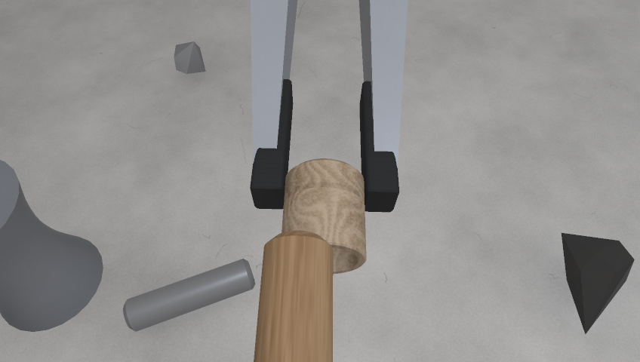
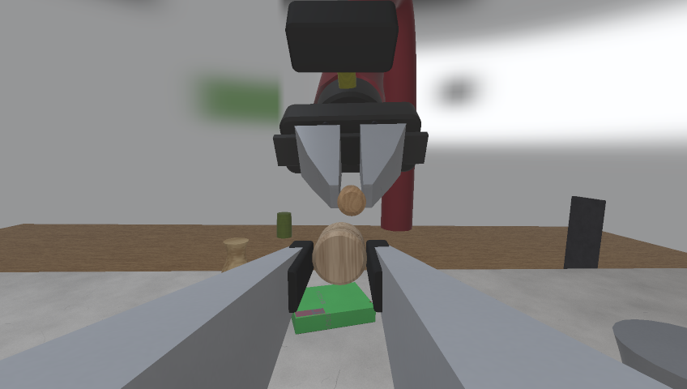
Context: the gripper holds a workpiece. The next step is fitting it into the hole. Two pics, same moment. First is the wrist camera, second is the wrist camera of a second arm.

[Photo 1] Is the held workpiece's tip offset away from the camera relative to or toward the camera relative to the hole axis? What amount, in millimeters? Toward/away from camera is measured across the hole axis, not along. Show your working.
Photo 1: leading end at (299,240), hole at (322,260)
Photo 2: leading end at (351,202), hole at (341,244)
Let g be the gap along the axis, d the offset away from photo 1's camera, and s the offset to the right in photo 1
s ≈ -5.5 mm
In photo 1 it looks -3.9 mm out along the axis: 0.94 g + 0.35 d + 0.01 s = -3.9
In photo 2 it looks 20.2 mm out along the axis: 0.23 g - 0.96 d - 0.16 s = 20.2
Solving: g = 3.1 mm, d = -19.4 mm
Answer: toward, 19.4 mm
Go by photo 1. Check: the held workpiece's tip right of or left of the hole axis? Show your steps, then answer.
Leading end at (299,240), hole at (322,260)
Gap along the axis ≈ 3.2 mm
Pushed straight in, it lands at (299,226)
Its miss has a component of 24.2 px left
Scale that way ≈ 4.42 px/mm
Offset = 24.2 / 4.42 = 5.5 mm
Answer: left
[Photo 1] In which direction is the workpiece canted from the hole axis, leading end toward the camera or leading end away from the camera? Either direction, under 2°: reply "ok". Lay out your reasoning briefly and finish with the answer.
If it were straight, the workpiece would be seen about 67° from end-on
It's seen about 67° from end-on
Its tail end leans 67 - 67 = 0°
Answer: ok
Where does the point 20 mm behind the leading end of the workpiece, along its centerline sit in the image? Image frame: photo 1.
(294,343)
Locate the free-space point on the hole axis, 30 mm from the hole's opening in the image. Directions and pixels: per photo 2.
(342,232)
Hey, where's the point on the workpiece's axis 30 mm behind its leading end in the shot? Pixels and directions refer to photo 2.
(351,197)
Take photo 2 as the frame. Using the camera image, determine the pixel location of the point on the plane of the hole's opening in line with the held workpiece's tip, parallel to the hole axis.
(351,202)
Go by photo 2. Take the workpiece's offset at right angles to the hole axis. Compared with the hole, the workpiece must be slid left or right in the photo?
Left
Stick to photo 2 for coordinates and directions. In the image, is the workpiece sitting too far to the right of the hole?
Yes
